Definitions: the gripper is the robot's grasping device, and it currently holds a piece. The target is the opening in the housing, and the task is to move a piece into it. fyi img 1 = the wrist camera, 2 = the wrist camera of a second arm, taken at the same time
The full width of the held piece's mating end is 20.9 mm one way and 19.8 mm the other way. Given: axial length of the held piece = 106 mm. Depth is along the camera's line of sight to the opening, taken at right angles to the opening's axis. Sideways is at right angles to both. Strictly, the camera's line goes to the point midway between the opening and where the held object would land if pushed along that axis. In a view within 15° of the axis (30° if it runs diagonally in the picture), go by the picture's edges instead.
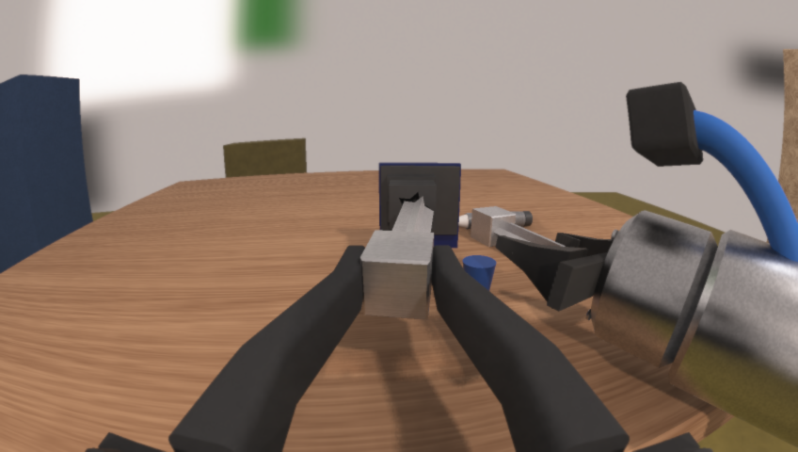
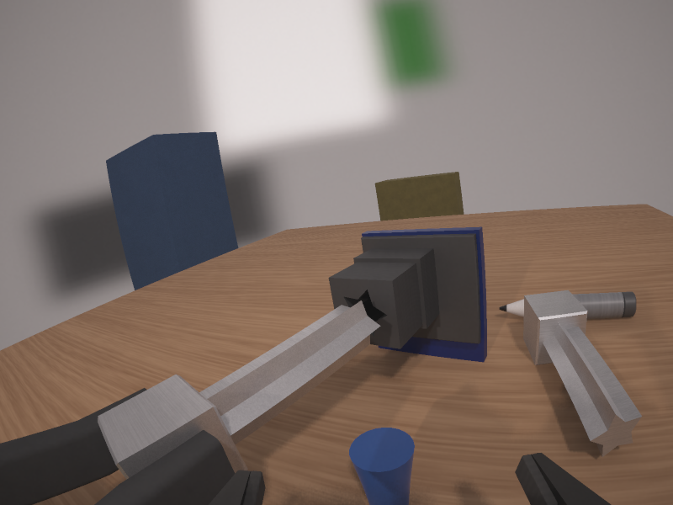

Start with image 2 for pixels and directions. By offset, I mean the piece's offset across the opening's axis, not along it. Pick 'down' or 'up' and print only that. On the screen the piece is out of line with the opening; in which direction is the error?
down

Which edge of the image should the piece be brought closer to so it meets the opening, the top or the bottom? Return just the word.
top

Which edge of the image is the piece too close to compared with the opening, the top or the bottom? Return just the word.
bottom

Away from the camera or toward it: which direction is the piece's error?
Toward the camera.

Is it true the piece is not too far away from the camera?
Yes

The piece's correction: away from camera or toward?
Away from the camera.

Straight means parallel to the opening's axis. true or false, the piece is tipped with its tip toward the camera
true

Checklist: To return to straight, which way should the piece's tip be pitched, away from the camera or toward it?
The tip should be pitched 9° away from the camera.
